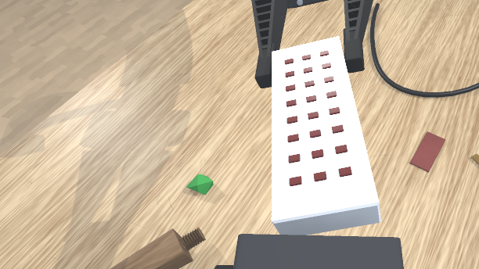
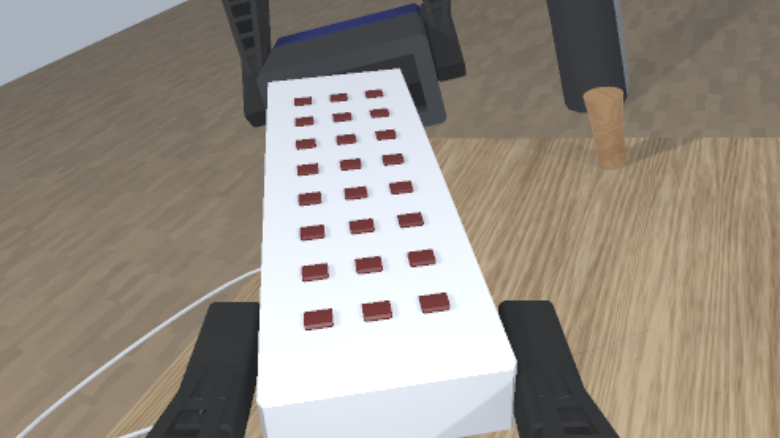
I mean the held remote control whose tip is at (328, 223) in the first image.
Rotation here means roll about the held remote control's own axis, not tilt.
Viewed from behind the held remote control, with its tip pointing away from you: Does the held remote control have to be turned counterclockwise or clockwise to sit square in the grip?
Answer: Clockwise

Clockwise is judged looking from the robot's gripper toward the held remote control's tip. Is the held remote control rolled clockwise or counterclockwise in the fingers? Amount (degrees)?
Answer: Counterclockwise, 3°
